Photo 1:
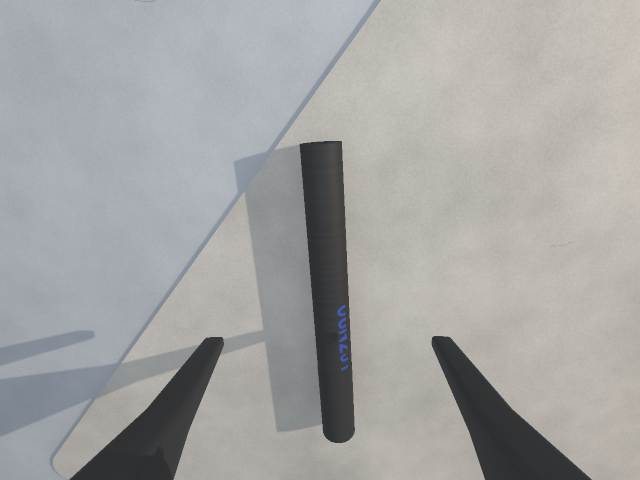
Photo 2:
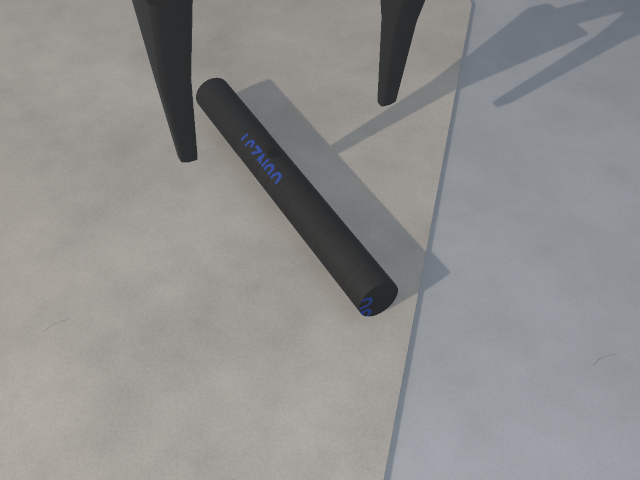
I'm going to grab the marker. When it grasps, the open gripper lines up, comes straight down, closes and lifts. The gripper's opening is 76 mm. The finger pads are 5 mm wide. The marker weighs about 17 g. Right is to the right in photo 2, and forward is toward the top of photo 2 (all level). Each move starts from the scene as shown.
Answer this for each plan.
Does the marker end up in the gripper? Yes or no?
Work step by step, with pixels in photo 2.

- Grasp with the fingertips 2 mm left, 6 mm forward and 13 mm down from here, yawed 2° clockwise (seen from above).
Open fingertips: (193, 171) and (372, 123)
Their height above the table: 23 mm
Way in: clear.
Between the pads: nothing. They close 7 mm short of it.
Answer: No

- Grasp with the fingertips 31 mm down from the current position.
Open fingertips: (202, 218) and (374, 165)
Their height above the table: 5 mm
Way in: clear.
The fingers overlap it by 11 mm from their tips.
Width at the pads: 15 mm
Once gripped, the pads press on it head-on.
Weight: about 17 g
Center of mass: (285, 183), 2 mm horizontally from the middle of where it's gripped
The pads can hold that.
Answer: Yes
